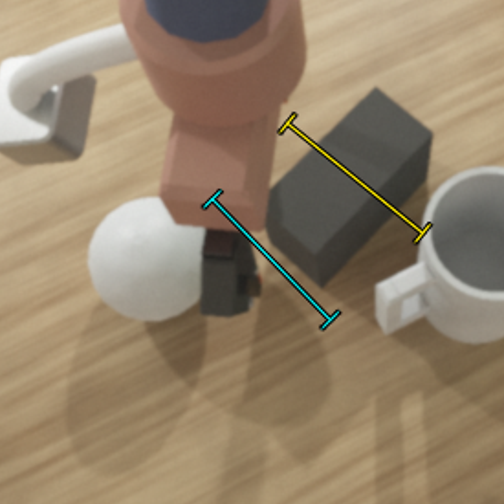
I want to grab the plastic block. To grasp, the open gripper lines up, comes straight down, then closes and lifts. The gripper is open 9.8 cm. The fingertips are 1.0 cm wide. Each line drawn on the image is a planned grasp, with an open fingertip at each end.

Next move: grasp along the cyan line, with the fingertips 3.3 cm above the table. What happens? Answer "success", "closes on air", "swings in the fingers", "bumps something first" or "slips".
closes on air
